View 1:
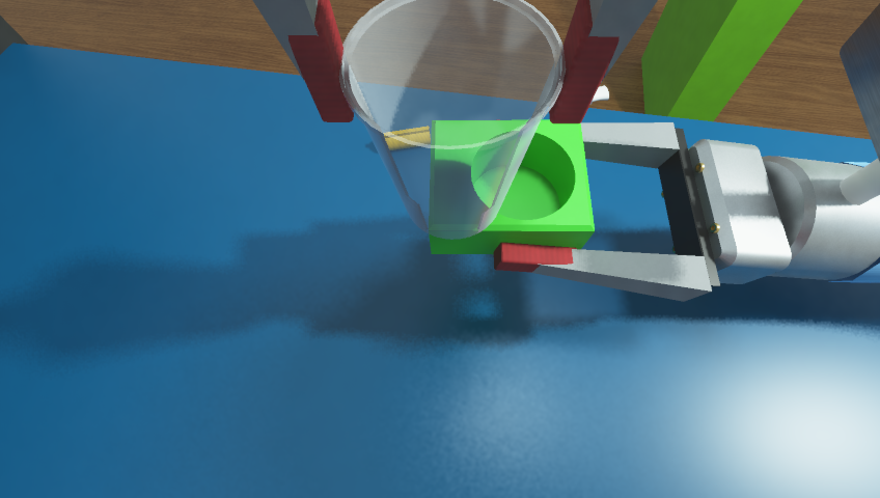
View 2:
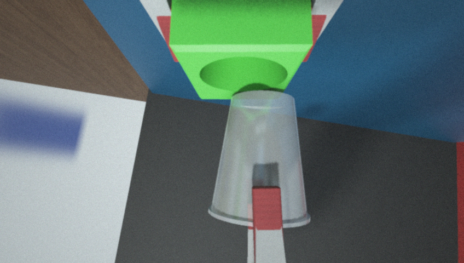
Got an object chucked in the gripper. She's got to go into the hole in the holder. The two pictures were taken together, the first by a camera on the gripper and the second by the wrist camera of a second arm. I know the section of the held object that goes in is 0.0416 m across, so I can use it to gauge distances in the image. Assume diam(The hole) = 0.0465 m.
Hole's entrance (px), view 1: (522, 173)
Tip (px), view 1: (452, 195)
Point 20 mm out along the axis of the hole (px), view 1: (530, 146)
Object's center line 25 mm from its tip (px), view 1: (452, 161)
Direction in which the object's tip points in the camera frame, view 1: [0.03, 0.41, 0.91]
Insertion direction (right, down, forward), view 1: [0.02, 0.37, 0.93]
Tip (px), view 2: (262, 100)
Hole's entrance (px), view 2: (243, 77)
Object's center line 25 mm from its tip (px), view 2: (260, 137)
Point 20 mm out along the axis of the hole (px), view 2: (242, 114)
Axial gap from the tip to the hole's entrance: 3 mm
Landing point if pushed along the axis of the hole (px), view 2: (262, 95)
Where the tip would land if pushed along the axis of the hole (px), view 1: (452, 199)
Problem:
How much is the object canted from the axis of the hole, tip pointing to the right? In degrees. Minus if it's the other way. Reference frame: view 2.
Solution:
2
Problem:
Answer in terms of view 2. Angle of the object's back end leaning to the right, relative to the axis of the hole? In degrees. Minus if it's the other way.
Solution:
-2
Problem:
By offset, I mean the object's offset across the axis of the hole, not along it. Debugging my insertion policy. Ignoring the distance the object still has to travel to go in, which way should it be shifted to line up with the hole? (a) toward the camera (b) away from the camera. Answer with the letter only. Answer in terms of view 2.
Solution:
a
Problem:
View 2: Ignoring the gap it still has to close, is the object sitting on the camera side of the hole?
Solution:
No
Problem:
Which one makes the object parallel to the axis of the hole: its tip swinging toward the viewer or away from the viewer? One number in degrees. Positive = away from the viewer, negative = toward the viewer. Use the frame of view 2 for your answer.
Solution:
0
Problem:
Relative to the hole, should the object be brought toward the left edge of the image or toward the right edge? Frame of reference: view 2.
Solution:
It should be brought toward the left edge.
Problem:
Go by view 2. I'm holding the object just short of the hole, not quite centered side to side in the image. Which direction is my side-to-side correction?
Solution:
Leftward.
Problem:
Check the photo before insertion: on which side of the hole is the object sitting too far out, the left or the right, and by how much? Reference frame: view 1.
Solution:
The left, 29 mm
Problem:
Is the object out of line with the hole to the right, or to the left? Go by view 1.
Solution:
left
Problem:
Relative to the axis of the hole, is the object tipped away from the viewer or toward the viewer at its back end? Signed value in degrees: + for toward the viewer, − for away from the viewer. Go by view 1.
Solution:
-2
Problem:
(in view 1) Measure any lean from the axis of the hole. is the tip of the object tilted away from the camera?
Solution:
no
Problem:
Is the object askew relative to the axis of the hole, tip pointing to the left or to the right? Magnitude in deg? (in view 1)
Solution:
1° right
